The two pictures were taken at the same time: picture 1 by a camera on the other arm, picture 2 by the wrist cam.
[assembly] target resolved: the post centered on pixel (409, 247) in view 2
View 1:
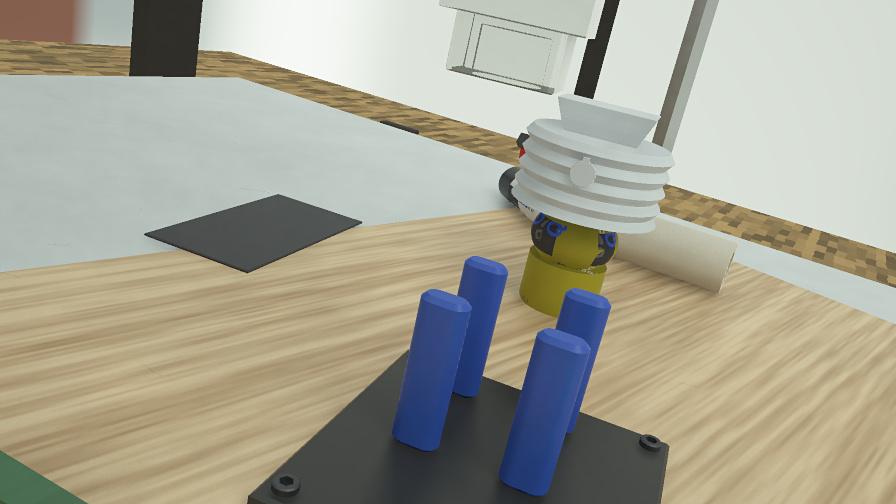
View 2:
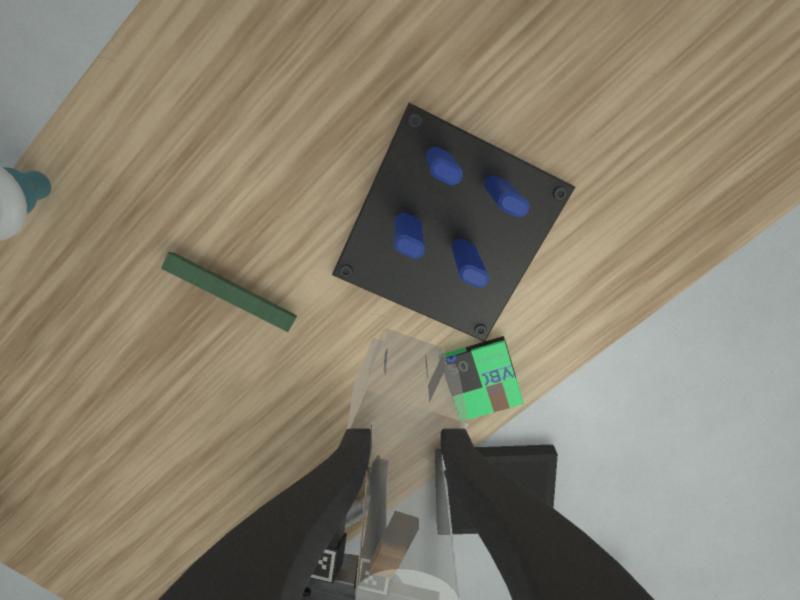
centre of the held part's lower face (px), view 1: (506, 80)
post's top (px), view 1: (447, 296)
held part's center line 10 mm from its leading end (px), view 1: (518, 24)
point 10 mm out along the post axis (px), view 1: (456, 257)
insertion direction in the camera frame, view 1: [-0.20, 0.92, 0.32]
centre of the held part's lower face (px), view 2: (405, 357)
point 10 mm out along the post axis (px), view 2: (409, 255)
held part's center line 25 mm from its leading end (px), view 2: (406, 402)
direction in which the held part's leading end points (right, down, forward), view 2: [0.00, -0.38, 0.93]
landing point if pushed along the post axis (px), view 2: (405, 295)
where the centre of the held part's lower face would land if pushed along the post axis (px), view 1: (447, 333)
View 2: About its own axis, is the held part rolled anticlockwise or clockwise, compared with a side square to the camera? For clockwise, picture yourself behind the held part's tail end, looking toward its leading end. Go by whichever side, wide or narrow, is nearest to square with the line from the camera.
clockwise
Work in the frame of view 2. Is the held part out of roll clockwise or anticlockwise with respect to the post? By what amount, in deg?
4° anticlockwise
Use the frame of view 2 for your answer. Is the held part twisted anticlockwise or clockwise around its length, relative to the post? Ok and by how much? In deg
4° anticlockwise
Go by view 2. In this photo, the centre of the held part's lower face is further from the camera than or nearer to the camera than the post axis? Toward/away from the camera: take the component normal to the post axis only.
further
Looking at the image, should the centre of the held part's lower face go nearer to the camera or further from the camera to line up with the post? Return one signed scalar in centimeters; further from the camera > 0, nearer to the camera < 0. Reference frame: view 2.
-1.97
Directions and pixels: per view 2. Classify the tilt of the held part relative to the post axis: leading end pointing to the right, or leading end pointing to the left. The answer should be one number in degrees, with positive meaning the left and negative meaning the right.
0
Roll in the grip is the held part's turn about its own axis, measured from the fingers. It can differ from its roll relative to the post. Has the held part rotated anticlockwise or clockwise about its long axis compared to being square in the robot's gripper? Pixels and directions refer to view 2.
clockwise
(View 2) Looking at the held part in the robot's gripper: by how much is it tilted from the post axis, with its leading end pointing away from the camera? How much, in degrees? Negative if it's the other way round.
0
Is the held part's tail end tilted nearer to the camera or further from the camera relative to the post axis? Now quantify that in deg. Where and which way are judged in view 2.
0°
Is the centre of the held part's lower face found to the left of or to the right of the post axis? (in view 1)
right
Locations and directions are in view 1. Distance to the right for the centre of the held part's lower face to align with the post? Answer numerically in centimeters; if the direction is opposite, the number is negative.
-0.18
